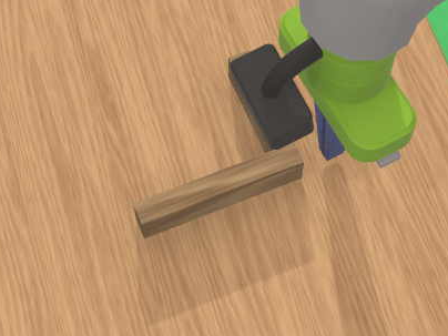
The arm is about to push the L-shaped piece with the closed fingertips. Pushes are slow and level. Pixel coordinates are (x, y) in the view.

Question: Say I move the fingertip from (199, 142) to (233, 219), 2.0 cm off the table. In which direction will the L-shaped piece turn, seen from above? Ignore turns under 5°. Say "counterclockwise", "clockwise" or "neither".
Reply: counterclockwise
